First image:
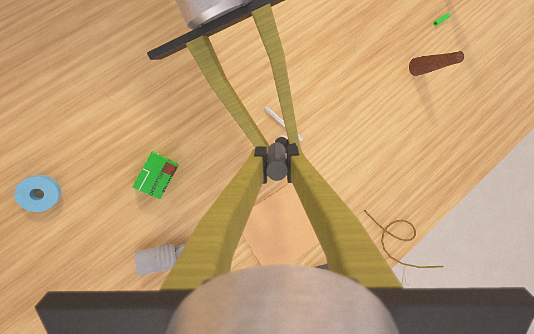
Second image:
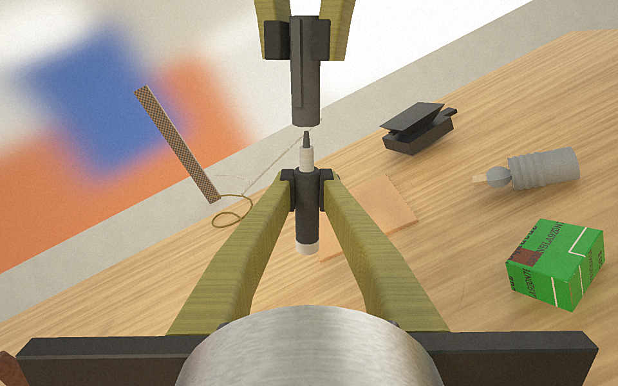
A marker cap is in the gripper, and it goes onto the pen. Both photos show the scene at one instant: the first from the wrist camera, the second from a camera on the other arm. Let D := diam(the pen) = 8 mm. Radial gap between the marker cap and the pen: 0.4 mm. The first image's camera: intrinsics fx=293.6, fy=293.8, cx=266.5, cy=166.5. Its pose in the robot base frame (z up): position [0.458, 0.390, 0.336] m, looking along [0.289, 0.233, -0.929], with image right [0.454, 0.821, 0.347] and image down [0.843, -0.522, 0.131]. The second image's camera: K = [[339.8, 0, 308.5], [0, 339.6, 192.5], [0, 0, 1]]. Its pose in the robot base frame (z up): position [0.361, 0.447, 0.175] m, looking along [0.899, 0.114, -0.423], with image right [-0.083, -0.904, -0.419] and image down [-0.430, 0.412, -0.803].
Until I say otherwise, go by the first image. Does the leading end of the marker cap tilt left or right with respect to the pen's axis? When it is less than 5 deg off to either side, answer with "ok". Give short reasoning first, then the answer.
Leading end at [276, 150]
30 mm back along its center line: [276, 163]
If it were straight, that would be at [276, 163]
The difference has a component of 0.0 px left
At about 1.56 px/mm, that's 0.0 / 1.56 = 0.0 mm
Its rear end leans asin(0.0 / 30) = 0° that way
Answer: ok

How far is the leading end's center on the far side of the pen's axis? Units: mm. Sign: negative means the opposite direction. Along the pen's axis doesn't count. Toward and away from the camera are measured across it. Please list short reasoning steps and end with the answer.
The first image: leading end at [276, 150], pen at [283, 164]
The second image: leading end at [305, 123], pen at [306, 131]
Let g be the gap along the axis, d the offset away from the first image's camera, and s the offset to the right in the first image
s ≈ -4.7 mm
In the first image it looks -10.9 mm out along the axis: 0.33 g + 0.94 d + 0.03 s = -10.9
In the second image it looks 3.4 mm out along the axis: 0.96 g + 0.25 d + 0.08 s = 3.4
Solving: g = 7.6 mm, d = -14.1 mm
Answer: -14.1

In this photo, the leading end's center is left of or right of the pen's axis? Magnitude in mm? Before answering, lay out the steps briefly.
Leading end at [276, 150], pen at [283, 164]
Gap along the axis ≈ 7.5 mm
Pushed straight on, it lands at [276, 147]
Its miss has a component of 6.1 px left
Scale that way ≈ 1.3 px/mm
Offset = 6.1 / 1.3 = 4.7 mm
Answer: Left, 4.7 mm

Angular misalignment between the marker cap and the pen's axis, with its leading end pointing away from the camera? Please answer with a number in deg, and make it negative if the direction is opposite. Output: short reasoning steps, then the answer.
If it were straight, the marker cap would be seen about 16° from end-on
It's seen about 16° from end-on
Its rear end leans 16 - 16 = 0°
Answer: 0
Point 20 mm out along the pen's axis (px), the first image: [284, 174]
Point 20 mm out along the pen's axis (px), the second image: [305, 90]
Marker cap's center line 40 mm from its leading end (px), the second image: [304, 25]
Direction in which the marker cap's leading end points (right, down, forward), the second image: [0.01, 0.90, 0.43]
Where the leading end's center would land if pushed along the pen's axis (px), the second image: [306, 139]
